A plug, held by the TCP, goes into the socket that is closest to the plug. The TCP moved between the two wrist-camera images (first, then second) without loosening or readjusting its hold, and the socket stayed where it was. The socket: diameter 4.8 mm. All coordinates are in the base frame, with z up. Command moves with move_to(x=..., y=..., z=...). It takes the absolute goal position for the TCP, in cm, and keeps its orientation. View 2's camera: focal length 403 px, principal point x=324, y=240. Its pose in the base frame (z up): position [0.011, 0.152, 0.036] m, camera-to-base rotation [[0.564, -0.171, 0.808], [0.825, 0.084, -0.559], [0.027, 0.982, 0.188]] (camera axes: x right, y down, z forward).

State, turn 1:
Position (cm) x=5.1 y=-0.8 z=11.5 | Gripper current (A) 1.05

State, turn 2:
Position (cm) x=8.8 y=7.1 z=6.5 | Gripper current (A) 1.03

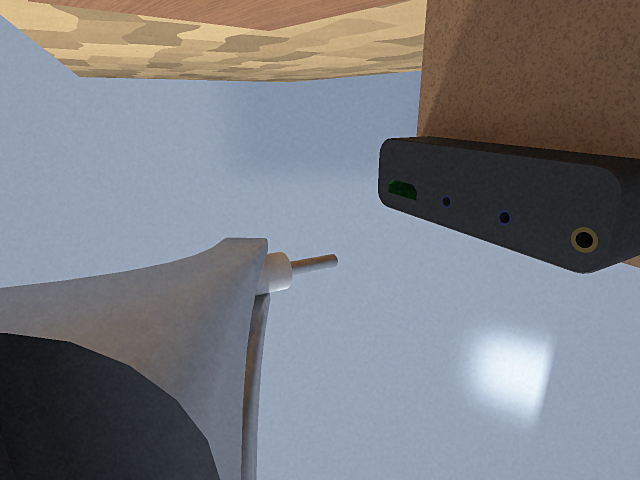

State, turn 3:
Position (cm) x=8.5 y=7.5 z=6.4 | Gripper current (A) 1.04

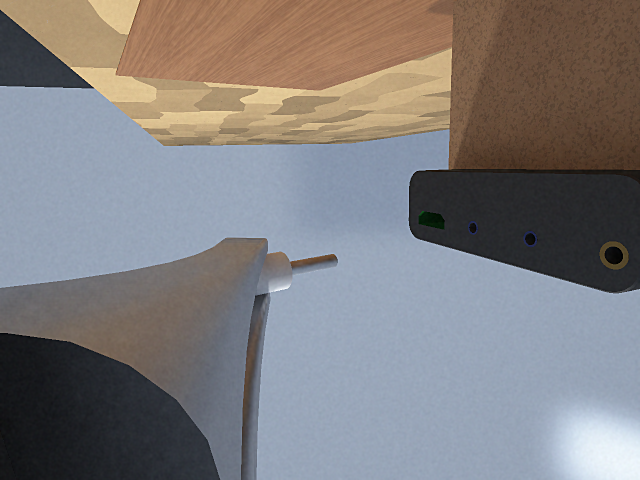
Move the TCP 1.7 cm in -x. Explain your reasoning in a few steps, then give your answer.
Now at x=8.5 y=7.5 z=6.4
Move by x=-1.7 y=0.0 z=0.0
x: 8.5 - 1.7 = 6.8
y: 7.5 + 0.0 = 7.5
z: 6.4 + 0.0 = 6.4
Answer: move_to(x=6.8, y=7.5, z=6.4)
